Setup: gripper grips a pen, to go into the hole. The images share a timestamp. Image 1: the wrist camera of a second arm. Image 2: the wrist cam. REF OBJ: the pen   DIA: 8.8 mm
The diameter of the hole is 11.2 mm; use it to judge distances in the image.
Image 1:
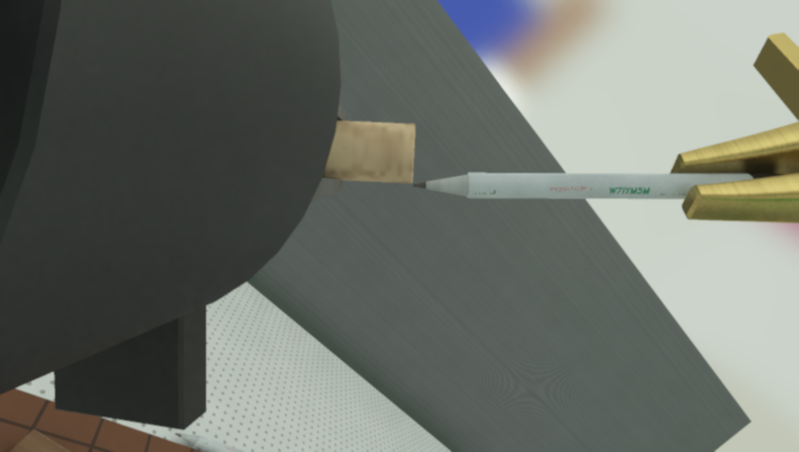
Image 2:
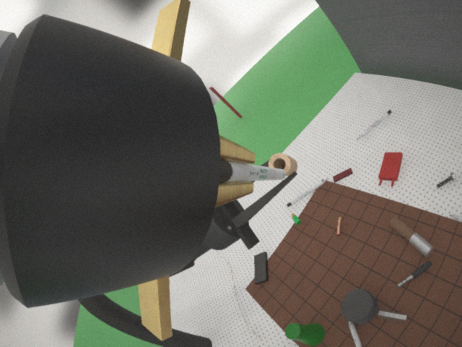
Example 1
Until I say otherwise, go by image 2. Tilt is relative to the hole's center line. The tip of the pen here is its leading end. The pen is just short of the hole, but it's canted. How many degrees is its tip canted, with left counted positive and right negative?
-2.9°
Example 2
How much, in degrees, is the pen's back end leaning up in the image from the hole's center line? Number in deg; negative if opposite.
+0.7
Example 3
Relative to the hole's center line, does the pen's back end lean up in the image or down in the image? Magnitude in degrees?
0.7° up
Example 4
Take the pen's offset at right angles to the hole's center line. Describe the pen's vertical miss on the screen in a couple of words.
Too far down
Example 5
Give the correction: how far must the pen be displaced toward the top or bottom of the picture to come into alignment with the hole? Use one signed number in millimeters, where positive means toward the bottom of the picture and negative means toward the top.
-9.2 mm
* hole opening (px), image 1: [413, 154]
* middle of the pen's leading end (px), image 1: [412, 185]
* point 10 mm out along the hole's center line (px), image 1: [442, 155]
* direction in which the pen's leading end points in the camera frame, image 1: [-1.00, -0.01, 0.05]
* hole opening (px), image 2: [279, 164]
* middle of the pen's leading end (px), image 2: [286, 174]
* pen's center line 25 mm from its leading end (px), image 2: [278, 174]
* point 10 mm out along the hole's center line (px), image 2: [277, 164]
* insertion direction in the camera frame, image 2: [0.41, 0.01, 0.91]
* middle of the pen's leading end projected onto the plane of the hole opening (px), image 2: [286, 174]
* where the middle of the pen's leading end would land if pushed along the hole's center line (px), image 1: [412, 185]
